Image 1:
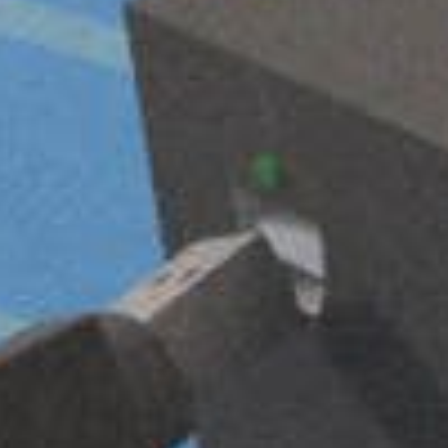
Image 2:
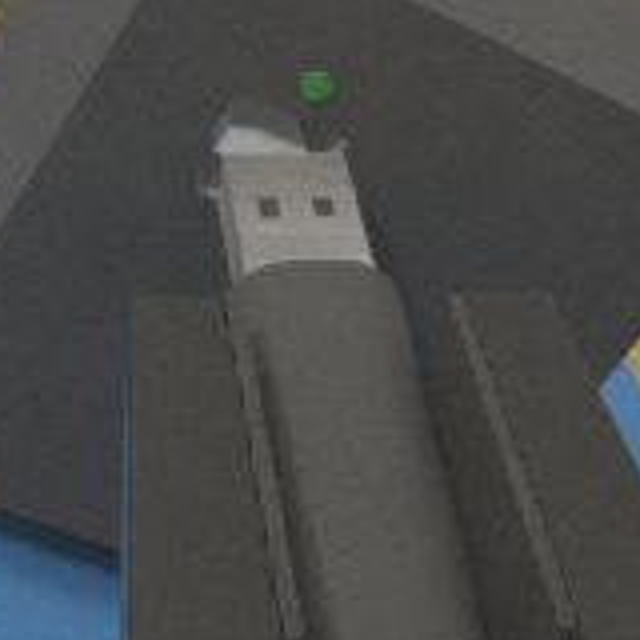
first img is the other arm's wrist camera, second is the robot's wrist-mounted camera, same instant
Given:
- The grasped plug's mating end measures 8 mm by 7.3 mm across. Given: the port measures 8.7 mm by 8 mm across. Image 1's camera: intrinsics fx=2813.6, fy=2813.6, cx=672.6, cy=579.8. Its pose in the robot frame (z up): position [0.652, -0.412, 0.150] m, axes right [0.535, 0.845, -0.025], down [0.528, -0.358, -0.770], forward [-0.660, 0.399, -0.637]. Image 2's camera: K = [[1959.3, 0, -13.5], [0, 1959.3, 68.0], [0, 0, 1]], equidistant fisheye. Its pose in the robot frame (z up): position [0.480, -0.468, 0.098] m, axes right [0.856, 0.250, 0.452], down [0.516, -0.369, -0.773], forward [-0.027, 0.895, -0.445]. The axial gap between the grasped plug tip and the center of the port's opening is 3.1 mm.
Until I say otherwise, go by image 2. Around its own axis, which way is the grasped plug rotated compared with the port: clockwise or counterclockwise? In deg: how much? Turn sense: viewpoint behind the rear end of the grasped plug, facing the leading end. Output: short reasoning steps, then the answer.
Across its leading end, its midline runs from x=218, y=195 to x=336, y=192
Matched to the port, that would run from x=226, y=174 to x=326, y=213
So it's rolled about 27° counterclockwise
Final answer: counterclockwise, 27°
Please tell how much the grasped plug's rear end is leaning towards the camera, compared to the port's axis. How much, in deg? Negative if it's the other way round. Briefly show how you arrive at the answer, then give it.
If it were straight, the grasped plug would be seen about 35° from end-on
It's seen about 41° from end-on
Its rear end leans 41 - 35 = 6° away from the camera, so its leading end points towards the camera
Final answer: -6
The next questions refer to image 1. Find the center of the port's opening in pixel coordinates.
x=281, y=254
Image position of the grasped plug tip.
x=257, y=280
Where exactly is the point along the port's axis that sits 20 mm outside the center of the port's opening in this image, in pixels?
x=59, y=384
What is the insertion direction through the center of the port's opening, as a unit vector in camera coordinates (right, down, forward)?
[0.65, -0.50, 0.57]
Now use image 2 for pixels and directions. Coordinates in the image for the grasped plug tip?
x=277, y=194
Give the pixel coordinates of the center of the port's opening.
x=263, y=162
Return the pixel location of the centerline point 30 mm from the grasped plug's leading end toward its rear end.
x=352, y=539
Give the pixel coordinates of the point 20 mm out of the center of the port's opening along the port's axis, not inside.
x=305, y=345
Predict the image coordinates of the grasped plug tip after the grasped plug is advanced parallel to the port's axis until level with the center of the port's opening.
x=271, y=168
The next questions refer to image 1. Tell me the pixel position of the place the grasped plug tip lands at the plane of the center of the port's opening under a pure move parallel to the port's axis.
x=289, y=260
